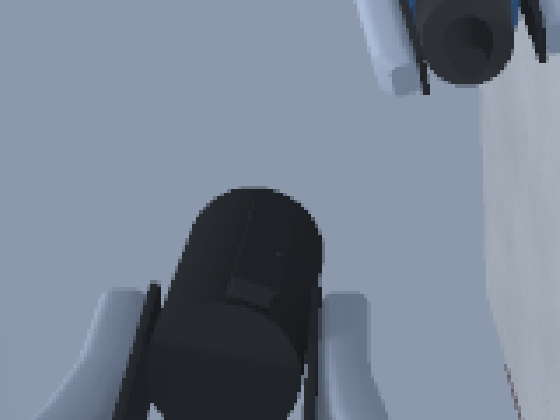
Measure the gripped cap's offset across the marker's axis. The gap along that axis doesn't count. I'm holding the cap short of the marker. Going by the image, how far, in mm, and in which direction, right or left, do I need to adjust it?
26.3 mm, right
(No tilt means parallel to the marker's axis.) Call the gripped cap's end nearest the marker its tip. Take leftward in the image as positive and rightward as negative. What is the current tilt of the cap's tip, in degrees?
-2°
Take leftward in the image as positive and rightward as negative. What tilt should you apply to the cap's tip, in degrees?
2°
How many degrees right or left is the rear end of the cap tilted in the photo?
2° left.
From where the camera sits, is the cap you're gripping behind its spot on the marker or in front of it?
Behind
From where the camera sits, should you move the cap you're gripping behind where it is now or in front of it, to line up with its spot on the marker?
In front
